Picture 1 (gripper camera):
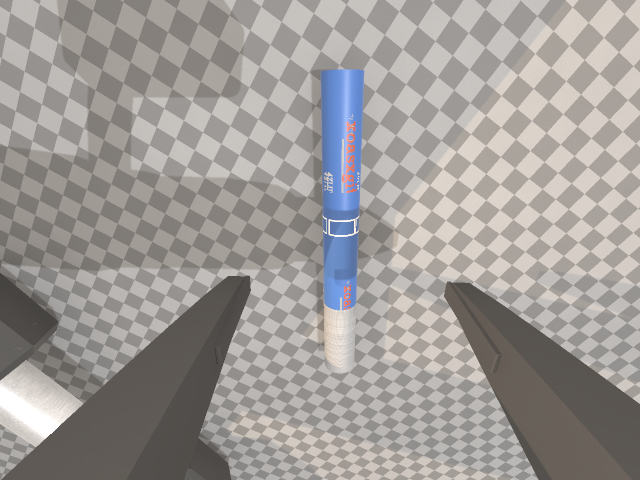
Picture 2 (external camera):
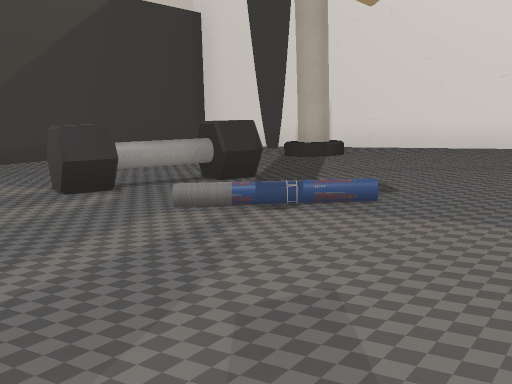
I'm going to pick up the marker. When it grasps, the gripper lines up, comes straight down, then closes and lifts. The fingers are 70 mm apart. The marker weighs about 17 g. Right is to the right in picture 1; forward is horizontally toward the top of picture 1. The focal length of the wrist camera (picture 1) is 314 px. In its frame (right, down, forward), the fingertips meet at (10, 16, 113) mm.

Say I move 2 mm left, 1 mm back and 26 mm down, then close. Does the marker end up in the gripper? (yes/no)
no
